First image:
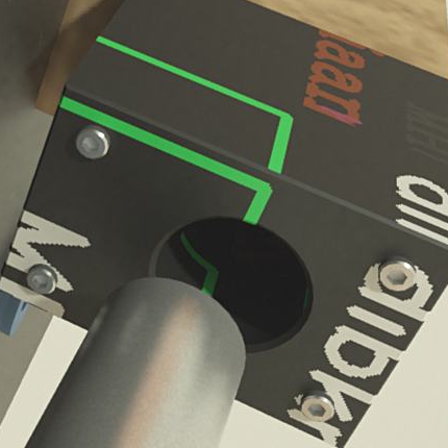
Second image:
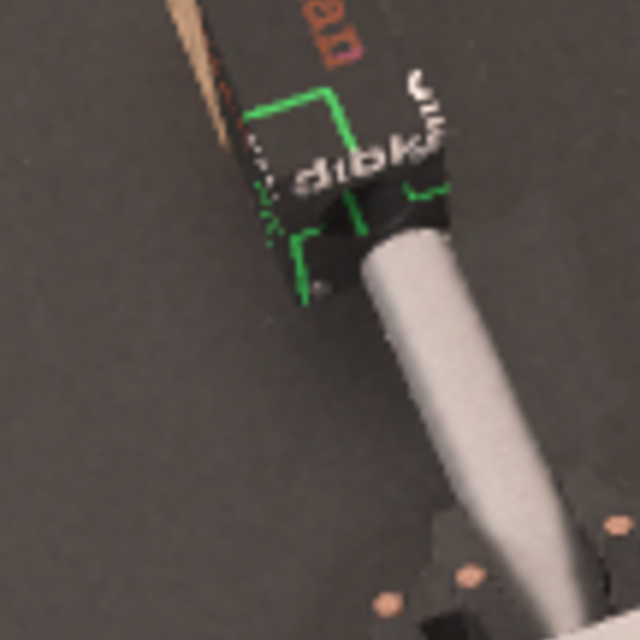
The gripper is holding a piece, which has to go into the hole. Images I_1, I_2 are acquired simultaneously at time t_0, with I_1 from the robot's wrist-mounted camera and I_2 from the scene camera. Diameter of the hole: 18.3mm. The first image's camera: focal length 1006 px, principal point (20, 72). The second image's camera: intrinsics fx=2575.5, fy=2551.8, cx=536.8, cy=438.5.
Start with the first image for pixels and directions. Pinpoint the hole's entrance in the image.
(228, 286)
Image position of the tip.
(173, 331)
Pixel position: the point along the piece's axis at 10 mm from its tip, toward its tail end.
(150, 387)
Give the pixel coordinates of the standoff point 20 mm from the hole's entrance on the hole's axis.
(198, 398)
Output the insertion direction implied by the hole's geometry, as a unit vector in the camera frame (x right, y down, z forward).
[0.33, -0.40, 0.86]
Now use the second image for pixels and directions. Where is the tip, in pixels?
(400, 247)
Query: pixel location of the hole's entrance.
(367, 211)
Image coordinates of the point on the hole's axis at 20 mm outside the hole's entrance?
(403, 296)
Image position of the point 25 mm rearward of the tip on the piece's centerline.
(448, 357)
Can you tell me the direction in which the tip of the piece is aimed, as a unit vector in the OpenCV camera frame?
[-0.37, -0.85, 0.36]
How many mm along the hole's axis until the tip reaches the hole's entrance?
7.4 mm
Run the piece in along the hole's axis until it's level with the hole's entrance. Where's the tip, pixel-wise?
(387, 216)
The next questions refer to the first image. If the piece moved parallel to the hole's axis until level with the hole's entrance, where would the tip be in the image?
(186, 294)
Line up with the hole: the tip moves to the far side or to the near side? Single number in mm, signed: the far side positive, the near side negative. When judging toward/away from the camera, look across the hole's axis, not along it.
-3.2
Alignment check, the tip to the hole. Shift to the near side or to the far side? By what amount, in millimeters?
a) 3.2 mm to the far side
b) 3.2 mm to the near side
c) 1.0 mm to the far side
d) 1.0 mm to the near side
b
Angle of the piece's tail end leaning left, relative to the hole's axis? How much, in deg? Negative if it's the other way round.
+3
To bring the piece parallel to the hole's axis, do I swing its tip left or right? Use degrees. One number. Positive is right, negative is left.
-3
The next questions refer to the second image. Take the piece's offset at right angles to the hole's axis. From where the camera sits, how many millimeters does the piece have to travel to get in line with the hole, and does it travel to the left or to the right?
3.1 mm, to the left
